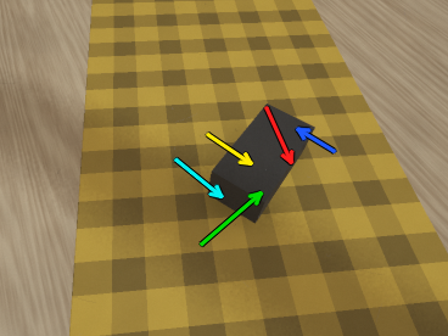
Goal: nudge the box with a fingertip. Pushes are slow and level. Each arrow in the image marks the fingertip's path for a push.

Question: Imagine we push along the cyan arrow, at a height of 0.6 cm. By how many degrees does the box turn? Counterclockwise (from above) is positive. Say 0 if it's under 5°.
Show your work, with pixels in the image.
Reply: The push goes from [176, 159] to [221, 196].
In the image, it goes mostly right.
The center of mass is at [261, 160]. Projected to the push's height, it's at [259, 166].
The push's line passes below the center of mass.
Pushing right, below the center of mass, turns it counterclockwise.
Answer: 21
